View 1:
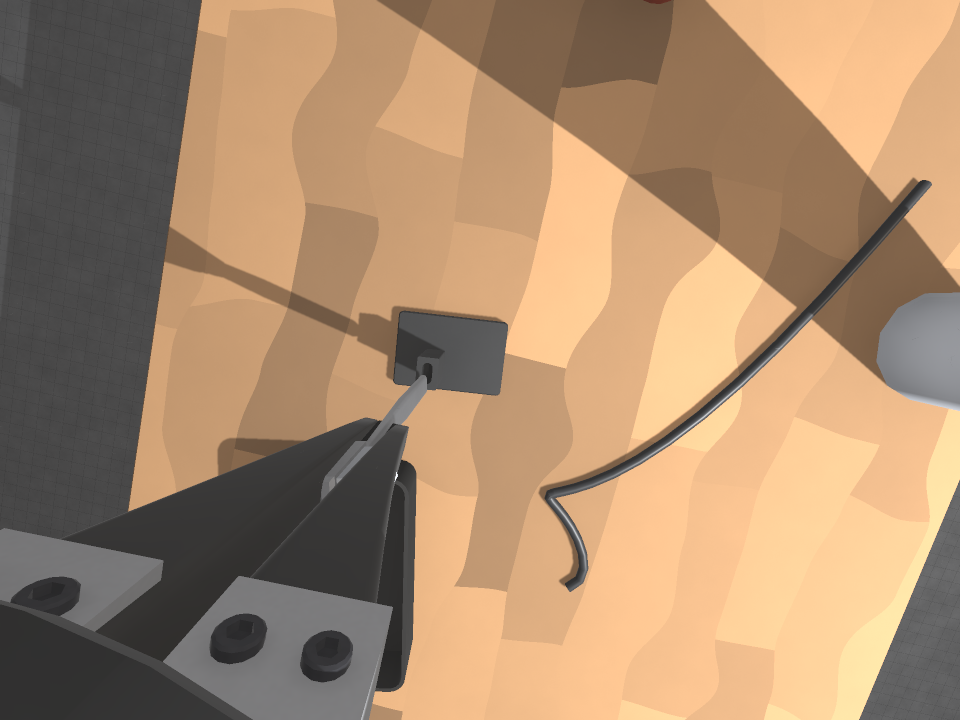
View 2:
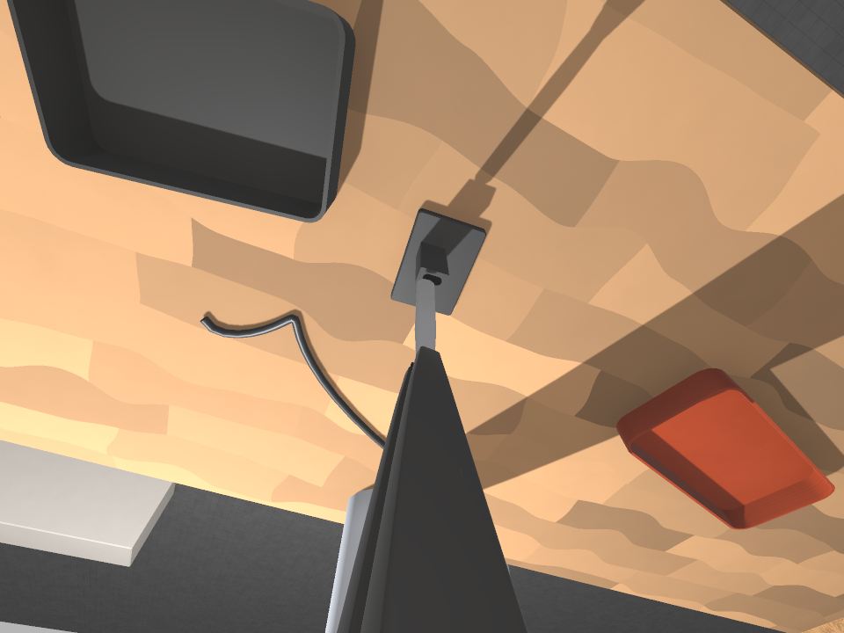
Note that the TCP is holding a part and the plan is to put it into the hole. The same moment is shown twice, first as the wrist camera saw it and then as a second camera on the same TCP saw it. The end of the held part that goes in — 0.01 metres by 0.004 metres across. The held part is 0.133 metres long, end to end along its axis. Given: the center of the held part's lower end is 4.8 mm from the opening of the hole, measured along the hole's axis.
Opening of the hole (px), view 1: (426, 373)
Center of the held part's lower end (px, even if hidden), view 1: (424, 382)
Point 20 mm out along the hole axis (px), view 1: (421, 380)
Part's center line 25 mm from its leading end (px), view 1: (415, 393)
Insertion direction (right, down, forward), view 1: [0.00, -0.13, 0.99]
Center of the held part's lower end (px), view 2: (425, 281)
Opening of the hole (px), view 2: (432, 279)
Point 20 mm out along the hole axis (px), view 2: (433, 296)
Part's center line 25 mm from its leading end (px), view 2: (425, 301)
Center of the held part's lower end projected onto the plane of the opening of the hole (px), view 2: (425, 277)
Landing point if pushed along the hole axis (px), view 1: (425, 381)

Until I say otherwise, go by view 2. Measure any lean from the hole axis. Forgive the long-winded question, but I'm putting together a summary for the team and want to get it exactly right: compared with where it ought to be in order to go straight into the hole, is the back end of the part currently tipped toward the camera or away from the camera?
Toward

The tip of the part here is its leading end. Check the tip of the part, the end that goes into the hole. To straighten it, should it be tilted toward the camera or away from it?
Toward the camera

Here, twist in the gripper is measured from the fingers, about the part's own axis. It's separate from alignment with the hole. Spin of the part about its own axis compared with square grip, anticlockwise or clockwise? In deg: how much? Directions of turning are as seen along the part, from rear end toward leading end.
14° anticlockwise

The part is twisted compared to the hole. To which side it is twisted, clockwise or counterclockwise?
Counterclockwise

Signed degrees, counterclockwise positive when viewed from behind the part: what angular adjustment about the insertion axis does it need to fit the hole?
-8

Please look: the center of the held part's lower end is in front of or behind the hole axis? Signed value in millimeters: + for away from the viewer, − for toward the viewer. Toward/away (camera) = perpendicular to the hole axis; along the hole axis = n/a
-2

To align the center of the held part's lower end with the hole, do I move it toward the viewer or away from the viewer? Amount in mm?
2 mm away

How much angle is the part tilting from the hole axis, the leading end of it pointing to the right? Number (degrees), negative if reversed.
0
